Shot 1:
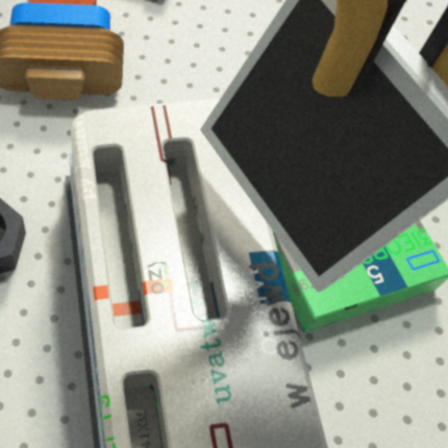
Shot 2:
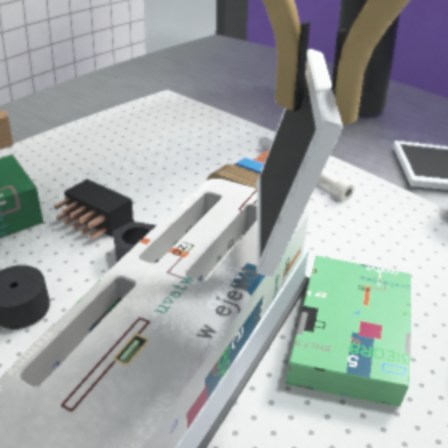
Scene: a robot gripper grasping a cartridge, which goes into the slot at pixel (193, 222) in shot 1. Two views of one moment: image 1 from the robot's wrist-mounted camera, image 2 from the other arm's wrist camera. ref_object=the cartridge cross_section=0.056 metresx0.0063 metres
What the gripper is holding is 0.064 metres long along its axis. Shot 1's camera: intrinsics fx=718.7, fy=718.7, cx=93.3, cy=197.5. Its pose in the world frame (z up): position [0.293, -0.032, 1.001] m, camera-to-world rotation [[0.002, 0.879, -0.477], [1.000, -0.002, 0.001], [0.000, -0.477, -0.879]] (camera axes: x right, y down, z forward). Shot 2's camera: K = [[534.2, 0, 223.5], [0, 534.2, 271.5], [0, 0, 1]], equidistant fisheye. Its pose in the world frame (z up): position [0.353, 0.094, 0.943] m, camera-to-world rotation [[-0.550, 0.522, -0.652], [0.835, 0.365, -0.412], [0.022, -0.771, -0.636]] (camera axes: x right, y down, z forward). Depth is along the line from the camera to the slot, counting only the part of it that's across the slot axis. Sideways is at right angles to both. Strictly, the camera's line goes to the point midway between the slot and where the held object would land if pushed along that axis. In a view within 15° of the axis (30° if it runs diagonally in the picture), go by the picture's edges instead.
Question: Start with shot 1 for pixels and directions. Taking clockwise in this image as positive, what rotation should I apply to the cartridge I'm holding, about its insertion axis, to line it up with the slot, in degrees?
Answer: +25°
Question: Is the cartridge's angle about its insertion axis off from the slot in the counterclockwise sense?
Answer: Yes.
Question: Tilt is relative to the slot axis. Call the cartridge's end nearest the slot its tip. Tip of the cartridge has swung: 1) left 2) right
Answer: 1
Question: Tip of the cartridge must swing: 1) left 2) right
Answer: 2
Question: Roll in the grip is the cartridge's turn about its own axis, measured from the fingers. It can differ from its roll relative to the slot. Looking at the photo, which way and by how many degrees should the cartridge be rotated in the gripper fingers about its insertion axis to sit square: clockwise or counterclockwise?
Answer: clockwise, 32°
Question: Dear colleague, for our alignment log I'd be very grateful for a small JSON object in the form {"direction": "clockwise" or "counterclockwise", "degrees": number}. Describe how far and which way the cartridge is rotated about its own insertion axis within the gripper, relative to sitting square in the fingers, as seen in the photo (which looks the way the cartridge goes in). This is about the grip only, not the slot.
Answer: {"direction": "counterclockwise", "degrees": 32}
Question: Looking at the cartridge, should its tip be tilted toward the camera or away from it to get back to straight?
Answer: away
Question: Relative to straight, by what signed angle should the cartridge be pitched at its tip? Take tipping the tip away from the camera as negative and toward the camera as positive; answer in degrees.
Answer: -8°
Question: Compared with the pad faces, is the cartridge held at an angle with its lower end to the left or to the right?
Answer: Left
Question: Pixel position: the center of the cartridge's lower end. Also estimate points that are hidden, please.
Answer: (262,204)
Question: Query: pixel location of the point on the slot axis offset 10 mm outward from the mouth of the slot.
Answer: (197,207)
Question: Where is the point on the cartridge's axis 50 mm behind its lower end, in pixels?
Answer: (366,93)
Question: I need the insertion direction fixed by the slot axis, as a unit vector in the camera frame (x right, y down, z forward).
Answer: [0.00, 0.48, 0.88]
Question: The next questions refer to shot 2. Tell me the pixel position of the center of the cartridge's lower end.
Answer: (264,225)
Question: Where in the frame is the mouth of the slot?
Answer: (228,237)
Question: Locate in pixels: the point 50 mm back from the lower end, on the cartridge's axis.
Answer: (308,117)
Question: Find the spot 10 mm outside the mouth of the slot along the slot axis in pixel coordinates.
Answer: (228,218)
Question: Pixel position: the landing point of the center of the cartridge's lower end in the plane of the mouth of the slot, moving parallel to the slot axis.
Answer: (261,254)
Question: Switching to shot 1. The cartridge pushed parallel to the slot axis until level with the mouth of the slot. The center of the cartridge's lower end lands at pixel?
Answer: (252,227)
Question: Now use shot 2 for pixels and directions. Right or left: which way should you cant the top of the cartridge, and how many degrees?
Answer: Left, 14 degrees
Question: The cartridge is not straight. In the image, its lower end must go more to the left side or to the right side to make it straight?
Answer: right
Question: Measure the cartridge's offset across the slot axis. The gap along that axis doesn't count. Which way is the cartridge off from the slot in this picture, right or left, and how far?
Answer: Right, 14.2 mm
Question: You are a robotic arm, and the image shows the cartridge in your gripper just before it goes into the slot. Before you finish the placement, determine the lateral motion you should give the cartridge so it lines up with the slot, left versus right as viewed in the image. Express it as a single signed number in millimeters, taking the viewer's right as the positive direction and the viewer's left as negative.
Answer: -14.2 mm
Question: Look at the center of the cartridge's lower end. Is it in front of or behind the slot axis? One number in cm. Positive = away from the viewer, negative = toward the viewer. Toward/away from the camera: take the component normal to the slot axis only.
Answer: -0.99
